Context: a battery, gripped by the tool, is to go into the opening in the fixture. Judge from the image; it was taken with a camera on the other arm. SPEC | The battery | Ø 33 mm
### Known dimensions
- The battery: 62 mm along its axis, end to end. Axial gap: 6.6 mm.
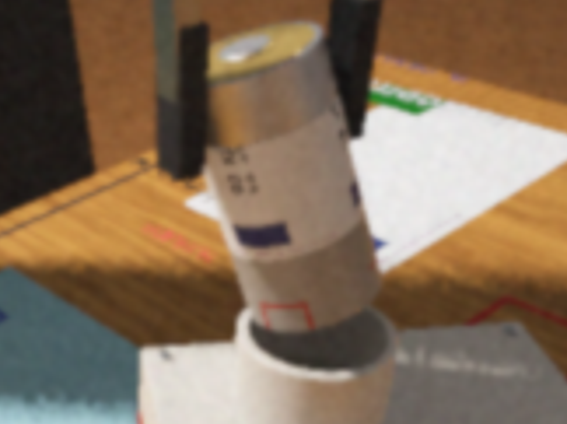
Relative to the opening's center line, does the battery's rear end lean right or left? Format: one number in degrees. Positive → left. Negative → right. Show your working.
Tip at (315, 293)
50 mm back along its center line: (259, 101)
If it were straight, that would be at (341, 93)
The difference has a component of 80.1 px left
At about 4.65 px/mm, that's 80.1 / 4.65 = 17.2 mm
Its rear end leans asin(17.2 / 50) = 20° that way, so its tip points right
So: 20
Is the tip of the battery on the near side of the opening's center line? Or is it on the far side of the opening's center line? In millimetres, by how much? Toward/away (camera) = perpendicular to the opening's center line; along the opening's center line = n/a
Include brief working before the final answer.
Tip at (315, 293), opening at (318, 330)
Gap along the axis ≈ 6.6 mm
Pushed straight in, it lands at (312, 316)
Its miss has a component of 13.7 px to the far side
Scale that way ≈ 2.2 px/mm
Offset = 13.7 / 2.2 = 6.2 mm
So: far side, 6.2 mm
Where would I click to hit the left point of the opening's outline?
(247, 321)
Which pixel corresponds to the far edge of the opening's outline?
(322, 294)
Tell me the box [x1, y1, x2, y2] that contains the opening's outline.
[247, 293, 389, 372]
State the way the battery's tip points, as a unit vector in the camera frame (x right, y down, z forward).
[0.31, 0.79, 0.53]
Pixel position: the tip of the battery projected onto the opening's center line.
(321, 307)
